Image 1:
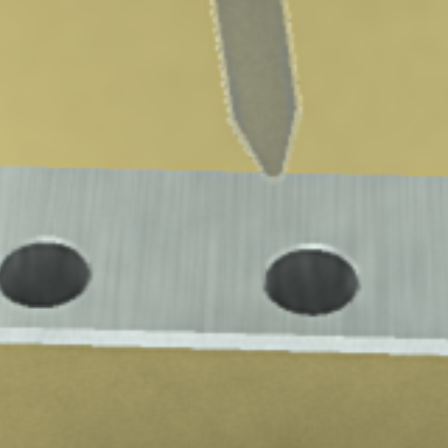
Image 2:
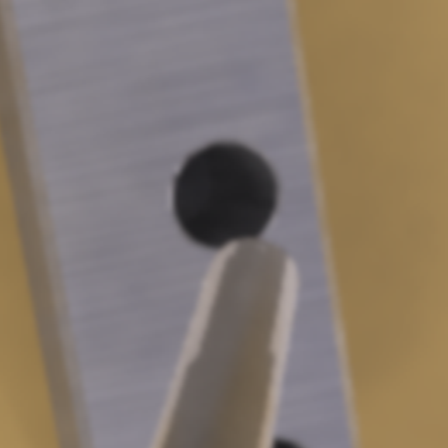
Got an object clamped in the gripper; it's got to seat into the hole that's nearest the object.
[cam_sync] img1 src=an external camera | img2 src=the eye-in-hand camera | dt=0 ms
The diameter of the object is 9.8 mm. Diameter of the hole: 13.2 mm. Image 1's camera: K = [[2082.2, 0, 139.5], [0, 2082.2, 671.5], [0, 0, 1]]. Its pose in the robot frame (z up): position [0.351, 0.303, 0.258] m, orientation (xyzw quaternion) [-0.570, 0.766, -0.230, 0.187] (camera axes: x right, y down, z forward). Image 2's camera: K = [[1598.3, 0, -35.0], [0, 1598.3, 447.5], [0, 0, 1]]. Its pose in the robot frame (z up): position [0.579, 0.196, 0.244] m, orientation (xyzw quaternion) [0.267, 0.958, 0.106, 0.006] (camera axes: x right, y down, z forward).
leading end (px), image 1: (274,179)
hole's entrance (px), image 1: (311,279)
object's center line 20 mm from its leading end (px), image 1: (253,34)
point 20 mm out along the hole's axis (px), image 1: (317,170)
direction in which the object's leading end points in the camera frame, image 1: [0.17, 0.79, 0.58]
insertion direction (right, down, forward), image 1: [0.02, 0.56, 0.82]
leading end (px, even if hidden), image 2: (258,256)
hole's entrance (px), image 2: (225,196)
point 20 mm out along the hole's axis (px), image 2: (262,206)
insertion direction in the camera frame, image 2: [-0.04, -0.21, 0.98]
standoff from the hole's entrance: 17.6 mm
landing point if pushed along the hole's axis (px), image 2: (226,243)
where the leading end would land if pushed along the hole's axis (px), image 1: (271,273)
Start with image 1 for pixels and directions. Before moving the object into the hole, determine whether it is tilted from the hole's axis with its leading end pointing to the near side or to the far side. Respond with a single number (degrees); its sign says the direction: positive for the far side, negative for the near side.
-19
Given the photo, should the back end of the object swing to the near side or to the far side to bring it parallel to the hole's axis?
near side
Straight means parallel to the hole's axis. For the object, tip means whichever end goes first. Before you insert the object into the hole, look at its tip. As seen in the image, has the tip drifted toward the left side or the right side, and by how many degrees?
The right side, 10 degrees
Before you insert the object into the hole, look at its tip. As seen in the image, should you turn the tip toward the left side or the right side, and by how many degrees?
The left side, 10 degrees
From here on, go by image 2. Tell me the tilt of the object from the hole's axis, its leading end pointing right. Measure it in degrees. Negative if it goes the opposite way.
16
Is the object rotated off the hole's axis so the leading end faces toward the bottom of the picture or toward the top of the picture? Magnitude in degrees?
up, 13 degrees
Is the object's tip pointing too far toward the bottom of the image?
No
